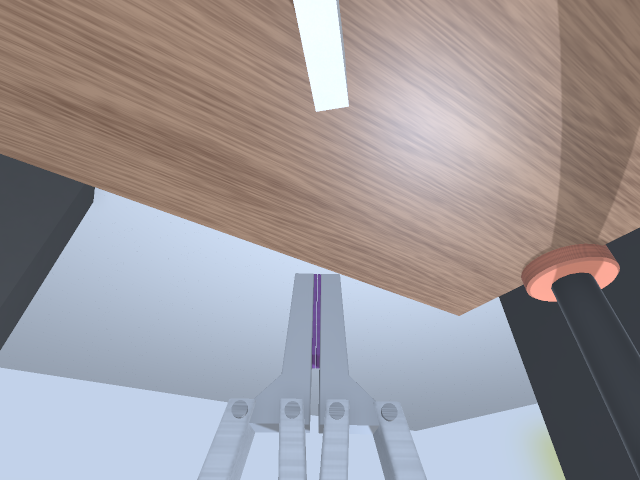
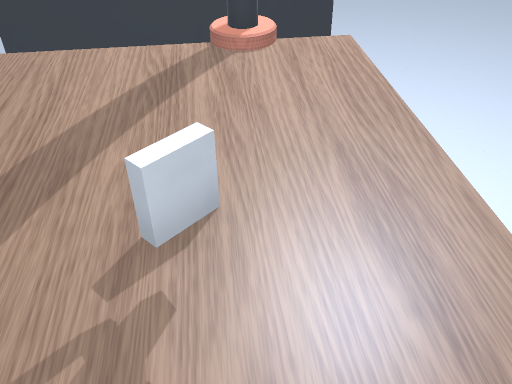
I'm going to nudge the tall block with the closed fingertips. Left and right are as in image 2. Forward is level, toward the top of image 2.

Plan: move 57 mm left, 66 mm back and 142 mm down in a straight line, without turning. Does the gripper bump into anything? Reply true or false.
true
